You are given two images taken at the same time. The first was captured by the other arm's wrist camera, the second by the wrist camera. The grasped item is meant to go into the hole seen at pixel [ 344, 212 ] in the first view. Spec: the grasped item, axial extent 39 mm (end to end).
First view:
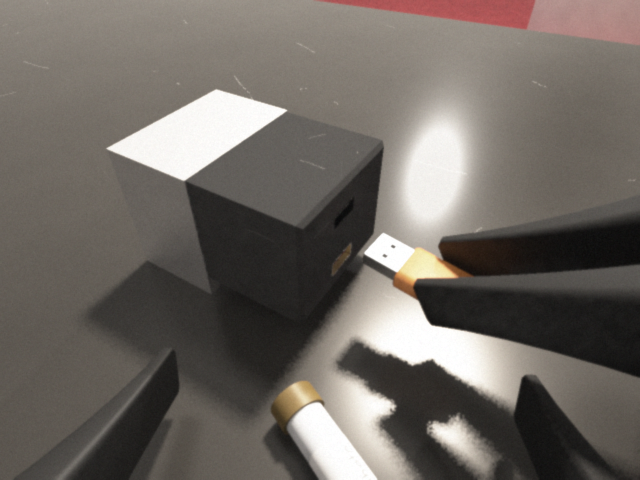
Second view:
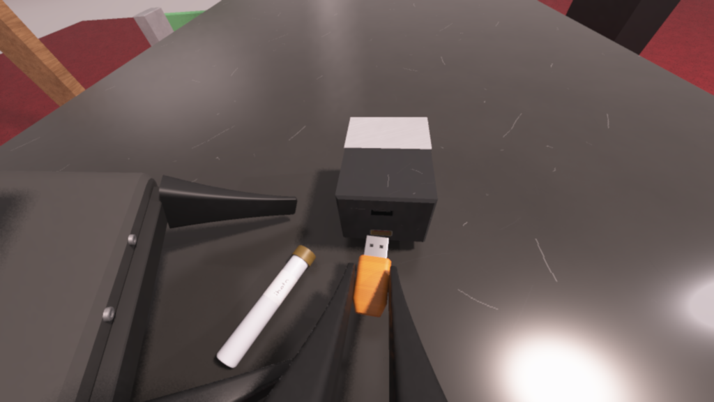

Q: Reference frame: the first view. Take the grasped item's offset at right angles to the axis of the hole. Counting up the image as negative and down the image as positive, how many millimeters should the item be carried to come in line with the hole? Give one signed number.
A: -7.2 mm

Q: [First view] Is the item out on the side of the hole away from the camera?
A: Yes

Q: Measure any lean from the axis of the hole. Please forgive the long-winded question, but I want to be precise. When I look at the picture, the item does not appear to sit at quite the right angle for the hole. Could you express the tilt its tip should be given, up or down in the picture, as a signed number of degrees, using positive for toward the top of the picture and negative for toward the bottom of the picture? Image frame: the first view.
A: -7°

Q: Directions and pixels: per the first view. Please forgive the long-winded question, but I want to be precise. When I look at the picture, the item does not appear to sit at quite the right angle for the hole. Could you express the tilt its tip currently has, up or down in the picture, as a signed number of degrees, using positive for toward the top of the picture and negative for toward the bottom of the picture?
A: +7°
